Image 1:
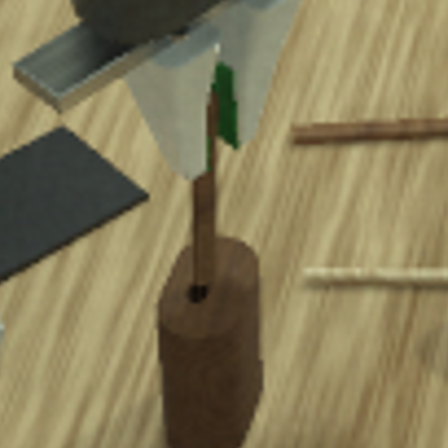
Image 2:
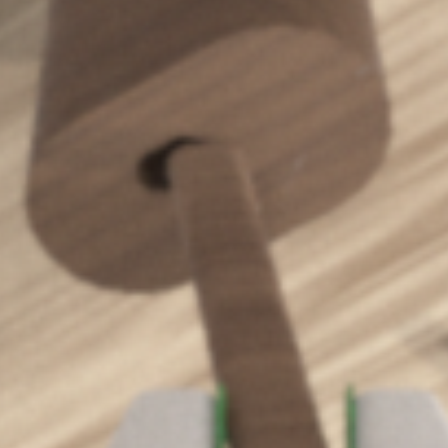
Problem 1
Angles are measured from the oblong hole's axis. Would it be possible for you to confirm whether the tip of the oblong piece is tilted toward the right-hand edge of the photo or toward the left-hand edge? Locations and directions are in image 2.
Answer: It is tilted toward the left-hand edge.
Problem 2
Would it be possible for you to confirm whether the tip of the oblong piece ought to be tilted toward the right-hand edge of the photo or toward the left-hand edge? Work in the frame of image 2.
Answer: It ought to be tilted toward the right-hand edge.
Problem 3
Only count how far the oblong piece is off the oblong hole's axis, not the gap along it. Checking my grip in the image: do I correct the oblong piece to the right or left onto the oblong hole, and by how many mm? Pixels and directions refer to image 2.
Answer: Left, 3.5 mm
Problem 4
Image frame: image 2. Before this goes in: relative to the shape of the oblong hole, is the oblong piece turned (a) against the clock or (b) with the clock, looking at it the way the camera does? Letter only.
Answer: b
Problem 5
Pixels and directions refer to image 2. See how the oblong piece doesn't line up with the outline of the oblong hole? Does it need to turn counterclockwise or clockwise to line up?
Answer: counterclockwise
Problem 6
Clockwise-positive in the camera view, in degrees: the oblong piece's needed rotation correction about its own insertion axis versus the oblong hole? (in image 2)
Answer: -31.3°
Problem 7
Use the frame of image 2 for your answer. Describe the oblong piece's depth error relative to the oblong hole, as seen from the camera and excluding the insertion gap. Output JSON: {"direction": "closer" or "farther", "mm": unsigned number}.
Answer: {"direction": "closer", "mm": 1.3}
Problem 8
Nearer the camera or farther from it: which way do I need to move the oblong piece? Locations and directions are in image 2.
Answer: Farther from it.
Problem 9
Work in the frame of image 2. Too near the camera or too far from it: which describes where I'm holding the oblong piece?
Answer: Too near the camera.
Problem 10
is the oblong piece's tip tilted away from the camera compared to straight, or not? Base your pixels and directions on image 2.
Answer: yes
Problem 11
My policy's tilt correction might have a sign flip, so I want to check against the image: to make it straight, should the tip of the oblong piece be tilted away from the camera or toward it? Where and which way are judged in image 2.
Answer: The tip should be tilted toward the camera.
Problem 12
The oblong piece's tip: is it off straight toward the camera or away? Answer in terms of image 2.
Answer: Away, by 4.0°.
